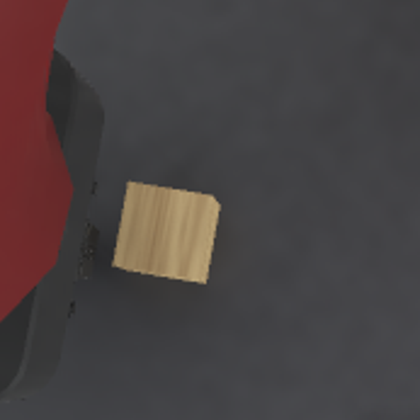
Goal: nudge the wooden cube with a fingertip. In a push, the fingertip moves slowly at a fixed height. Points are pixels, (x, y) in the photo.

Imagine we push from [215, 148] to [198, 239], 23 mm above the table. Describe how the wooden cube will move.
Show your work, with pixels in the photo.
In the photo, it goes mostly down.
The center of mass is at [168, 234].
The push's line passes right of the center of mass.
Pushing down, right of the center of mass, turns it clockwise.
Answer: It slides, and turns clockwise by about 40° (seen from above).
